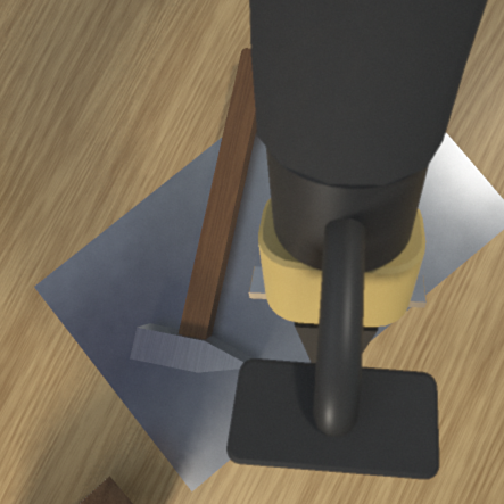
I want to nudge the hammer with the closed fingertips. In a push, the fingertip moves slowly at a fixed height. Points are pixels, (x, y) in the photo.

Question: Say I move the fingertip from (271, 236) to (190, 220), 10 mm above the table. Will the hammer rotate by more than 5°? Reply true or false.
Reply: true
